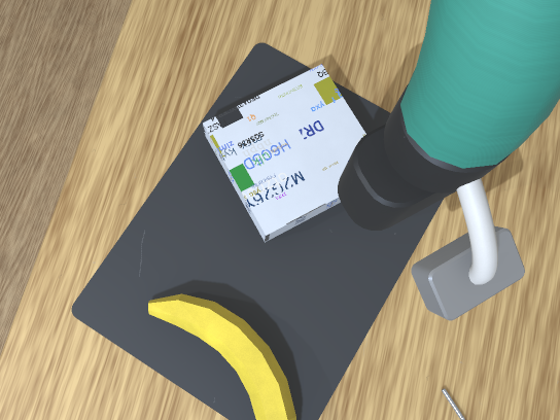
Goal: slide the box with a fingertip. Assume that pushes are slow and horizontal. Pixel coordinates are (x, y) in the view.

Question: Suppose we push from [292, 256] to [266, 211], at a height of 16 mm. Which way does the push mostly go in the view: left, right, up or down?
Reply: up

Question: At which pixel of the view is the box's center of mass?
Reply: [293, 152]

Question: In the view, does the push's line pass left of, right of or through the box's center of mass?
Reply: Left of it

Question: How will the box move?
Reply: It slides, and turns clockwise by about 15° (seen from above).
